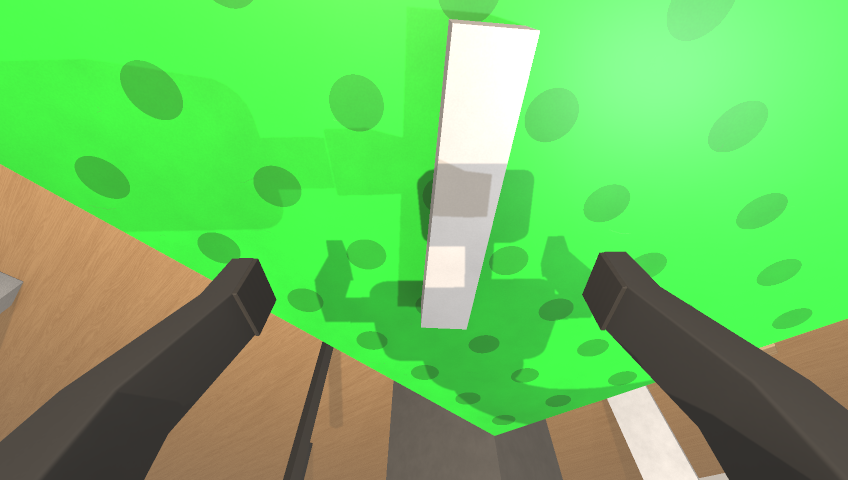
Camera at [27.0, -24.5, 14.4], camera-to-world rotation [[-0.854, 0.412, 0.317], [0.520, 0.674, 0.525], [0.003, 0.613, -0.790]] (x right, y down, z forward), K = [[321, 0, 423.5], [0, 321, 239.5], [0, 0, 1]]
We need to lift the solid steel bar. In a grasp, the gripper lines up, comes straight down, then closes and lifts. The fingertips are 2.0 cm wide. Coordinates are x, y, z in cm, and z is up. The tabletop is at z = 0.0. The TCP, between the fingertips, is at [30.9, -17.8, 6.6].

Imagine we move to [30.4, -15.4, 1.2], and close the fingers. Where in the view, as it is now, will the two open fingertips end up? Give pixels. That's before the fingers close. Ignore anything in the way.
[352, 231] and [566, 226]

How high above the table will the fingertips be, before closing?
1.2 cm

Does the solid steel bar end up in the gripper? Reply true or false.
true

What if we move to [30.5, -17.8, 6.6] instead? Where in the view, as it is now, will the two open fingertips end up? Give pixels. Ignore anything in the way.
[276, 275] and [602, 269]

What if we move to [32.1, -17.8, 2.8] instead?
[280, 229] and [524, 225]

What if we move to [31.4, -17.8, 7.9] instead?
[240, 315] and [588, 309]

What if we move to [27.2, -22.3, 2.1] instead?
[293, 68] and [612, 60]

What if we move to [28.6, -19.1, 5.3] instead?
[301, 204] and [635, 198]

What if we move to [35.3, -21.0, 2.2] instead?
[180, 202] and [427, 197]

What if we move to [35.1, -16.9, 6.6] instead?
[213, 334] and [487, 330]

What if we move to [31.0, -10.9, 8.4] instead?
[379, 414] and [645, 411]
